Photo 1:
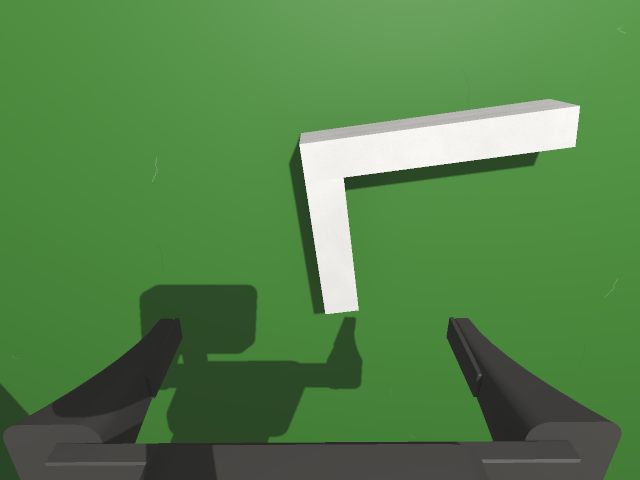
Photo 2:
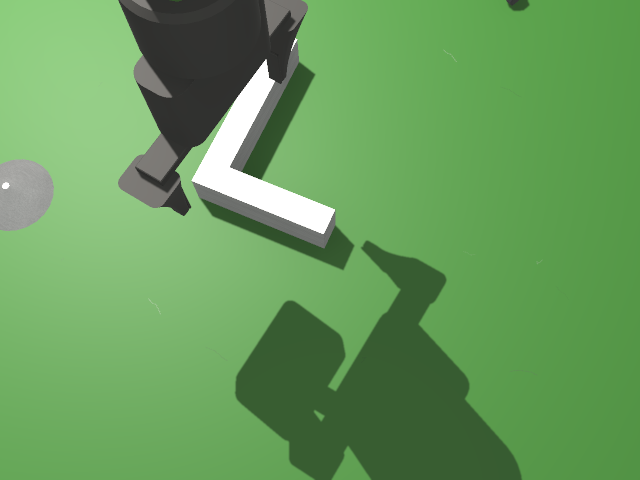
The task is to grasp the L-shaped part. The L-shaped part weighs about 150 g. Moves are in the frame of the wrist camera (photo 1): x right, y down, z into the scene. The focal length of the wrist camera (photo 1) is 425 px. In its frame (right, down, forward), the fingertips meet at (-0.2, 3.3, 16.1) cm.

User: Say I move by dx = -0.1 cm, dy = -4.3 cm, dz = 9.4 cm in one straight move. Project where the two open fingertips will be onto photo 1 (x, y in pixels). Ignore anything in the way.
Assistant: (230, 223) and (398, 223)

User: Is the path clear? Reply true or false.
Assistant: true

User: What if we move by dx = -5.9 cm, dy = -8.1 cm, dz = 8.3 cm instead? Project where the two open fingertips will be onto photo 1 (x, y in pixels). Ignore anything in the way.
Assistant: (125, 155) and (302, 156)

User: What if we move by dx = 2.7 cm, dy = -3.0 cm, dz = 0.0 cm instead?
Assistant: (253, 246) and (519, 246)
